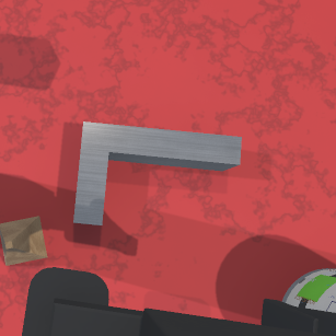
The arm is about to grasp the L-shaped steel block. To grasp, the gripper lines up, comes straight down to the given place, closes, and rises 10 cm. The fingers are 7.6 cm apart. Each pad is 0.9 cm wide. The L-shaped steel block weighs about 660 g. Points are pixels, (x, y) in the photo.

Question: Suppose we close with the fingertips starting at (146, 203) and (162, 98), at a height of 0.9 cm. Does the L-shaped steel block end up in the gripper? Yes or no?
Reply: Yes
